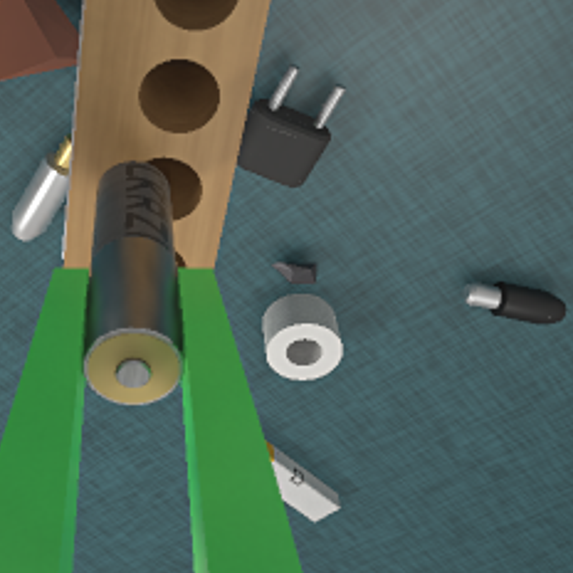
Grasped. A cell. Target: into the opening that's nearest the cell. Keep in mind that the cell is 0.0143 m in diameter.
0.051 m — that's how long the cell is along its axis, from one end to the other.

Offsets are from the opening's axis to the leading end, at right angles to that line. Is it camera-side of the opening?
Yes.

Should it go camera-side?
No.

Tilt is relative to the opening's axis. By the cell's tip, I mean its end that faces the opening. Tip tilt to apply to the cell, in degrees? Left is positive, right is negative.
-3°

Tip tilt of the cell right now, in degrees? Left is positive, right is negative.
+3°

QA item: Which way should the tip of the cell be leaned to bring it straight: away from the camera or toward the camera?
The tip should be leaned 2° toward the camera.

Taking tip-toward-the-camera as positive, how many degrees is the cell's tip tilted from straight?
-2 degrees

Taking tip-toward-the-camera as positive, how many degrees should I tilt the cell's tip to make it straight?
2 degrees

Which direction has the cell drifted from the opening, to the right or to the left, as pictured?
It has drifted to the left.
